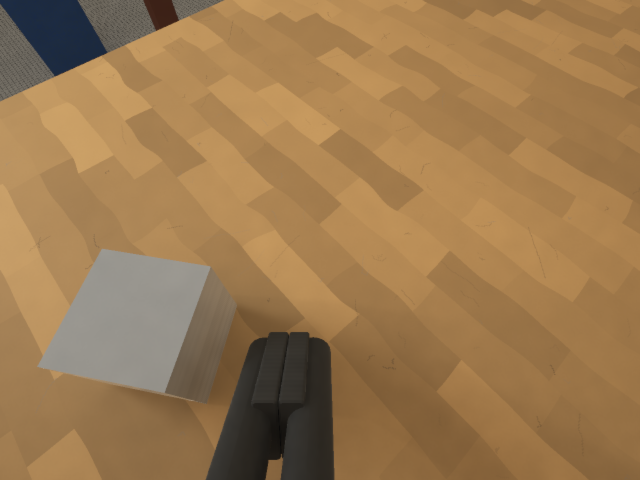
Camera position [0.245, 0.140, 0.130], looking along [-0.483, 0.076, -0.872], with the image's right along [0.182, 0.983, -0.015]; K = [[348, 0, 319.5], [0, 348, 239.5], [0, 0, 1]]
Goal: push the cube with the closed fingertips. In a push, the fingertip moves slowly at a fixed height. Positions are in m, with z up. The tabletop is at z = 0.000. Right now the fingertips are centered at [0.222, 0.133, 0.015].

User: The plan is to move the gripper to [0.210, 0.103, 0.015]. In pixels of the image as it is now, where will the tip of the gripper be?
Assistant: [193, 337]

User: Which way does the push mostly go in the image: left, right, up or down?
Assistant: left

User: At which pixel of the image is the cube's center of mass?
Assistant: [156, 329]

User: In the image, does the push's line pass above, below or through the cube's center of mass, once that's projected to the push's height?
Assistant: Through it

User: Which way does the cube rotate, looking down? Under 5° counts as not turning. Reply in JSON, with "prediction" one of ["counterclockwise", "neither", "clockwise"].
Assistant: {"prediction": "neither"}

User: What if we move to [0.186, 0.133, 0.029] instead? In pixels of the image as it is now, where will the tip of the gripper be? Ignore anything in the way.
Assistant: [271, 239]
